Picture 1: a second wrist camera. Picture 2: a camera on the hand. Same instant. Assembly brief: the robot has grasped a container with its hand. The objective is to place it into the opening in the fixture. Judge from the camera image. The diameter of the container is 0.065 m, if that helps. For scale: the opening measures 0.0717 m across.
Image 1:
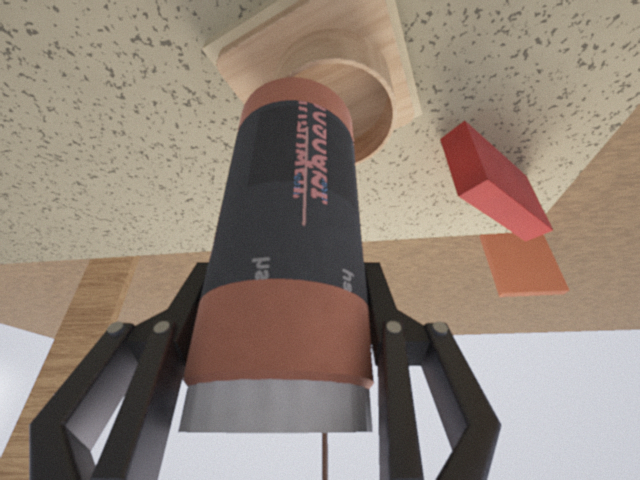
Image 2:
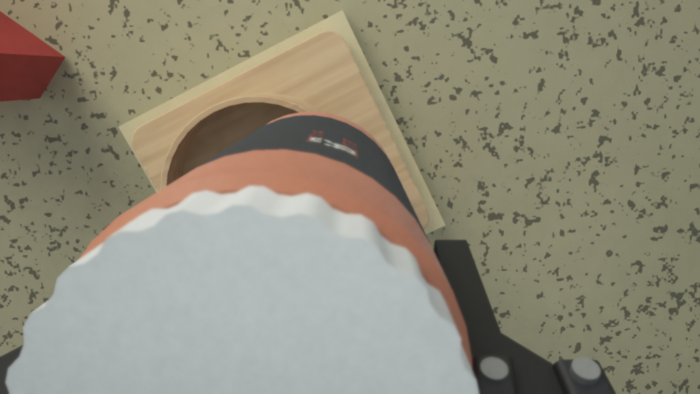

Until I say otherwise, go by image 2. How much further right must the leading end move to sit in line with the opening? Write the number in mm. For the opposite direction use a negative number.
-21.0
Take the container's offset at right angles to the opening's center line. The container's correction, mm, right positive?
-21.0 mm
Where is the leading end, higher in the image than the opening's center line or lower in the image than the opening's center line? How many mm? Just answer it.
higher, 0.2 mm
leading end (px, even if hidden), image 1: (297, 129)
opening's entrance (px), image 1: (332, 124)
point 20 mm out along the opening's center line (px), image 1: (333, 147)
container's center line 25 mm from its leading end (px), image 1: (295, 158)
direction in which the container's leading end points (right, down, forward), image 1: [0.00, -0.85, 0.53]
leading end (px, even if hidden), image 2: (312, 197)
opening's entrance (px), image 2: (258, 195)
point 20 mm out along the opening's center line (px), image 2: (250, 207)
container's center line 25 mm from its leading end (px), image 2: (308, 212)
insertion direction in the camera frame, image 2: [0.00, -0.20, 0.98]
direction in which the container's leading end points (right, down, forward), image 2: [0.00, -0.20, 0.98]
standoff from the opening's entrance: 4.2 mm
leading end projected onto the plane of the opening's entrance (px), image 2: (313, 195)
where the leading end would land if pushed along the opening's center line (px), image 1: (297, 124)
